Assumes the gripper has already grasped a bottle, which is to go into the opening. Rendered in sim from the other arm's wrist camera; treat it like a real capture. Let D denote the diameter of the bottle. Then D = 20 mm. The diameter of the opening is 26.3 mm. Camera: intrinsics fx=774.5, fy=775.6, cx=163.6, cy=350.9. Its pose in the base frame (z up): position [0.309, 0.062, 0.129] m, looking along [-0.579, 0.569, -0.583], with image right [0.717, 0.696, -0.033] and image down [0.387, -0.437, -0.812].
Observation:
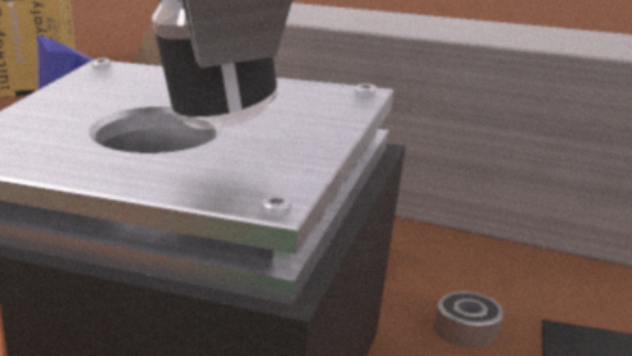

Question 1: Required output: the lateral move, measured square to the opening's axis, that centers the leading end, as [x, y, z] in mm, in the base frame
[-21.6, 2.1, 0.0]
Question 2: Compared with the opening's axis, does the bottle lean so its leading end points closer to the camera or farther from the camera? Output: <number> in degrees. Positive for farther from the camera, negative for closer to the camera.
2
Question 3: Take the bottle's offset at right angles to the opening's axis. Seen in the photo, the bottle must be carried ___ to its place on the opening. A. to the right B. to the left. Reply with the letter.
B
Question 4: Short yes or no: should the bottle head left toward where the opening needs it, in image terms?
Yes
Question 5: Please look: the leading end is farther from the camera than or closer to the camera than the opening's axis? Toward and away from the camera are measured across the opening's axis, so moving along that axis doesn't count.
closer
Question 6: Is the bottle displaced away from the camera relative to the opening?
No
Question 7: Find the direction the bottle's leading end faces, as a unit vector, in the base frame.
[0.12, 0.15, -0.98]
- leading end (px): (226, 111)
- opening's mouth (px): (155, 128)
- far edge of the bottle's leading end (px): (224, 96)
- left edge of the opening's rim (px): (94, 129)
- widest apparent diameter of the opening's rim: 122 px
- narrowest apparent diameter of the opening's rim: 43 px
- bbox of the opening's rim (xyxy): [94, 108, 216, 151]
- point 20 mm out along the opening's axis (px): (151, 29)
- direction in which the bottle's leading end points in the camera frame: [0.22, 0.78, 0.59]
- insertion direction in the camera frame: [0.03, 0.81, 0.58]
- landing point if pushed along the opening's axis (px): (226, 155)
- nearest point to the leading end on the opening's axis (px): (153, 86)
